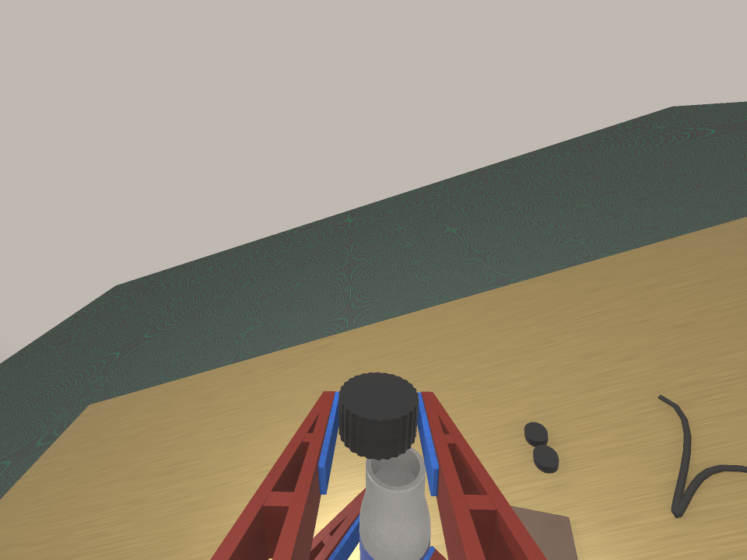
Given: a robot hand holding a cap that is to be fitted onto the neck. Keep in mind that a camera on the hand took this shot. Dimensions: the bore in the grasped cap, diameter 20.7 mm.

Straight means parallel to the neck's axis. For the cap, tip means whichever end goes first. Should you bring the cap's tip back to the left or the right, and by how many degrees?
The right, 2.1°

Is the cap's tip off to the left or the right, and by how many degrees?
The left, 2.1°

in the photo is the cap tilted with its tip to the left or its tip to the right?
left

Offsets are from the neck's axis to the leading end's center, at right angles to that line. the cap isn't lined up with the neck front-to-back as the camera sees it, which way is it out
back, away from the camera

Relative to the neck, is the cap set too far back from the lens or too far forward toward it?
Too far back from the lens, 1.8 mm.

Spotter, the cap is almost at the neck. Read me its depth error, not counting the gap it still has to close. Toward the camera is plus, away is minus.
-1.8 mm

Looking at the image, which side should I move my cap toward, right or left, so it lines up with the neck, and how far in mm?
Right, 6.0 mm

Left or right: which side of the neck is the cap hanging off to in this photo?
left
